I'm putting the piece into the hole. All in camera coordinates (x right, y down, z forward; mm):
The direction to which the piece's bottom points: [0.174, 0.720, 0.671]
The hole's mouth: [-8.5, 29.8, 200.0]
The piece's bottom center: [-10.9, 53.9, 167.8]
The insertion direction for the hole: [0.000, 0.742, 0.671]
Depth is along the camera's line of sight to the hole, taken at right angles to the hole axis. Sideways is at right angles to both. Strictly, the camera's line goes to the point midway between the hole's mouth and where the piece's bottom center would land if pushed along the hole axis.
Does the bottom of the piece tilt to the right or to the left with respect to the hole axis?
right

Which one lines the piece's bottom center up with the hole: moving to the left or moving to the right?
right

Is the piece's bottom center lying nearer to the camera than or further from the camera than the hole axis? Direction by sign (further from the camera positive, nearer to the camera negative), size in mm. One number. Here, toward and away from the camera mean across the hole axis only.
-39.7
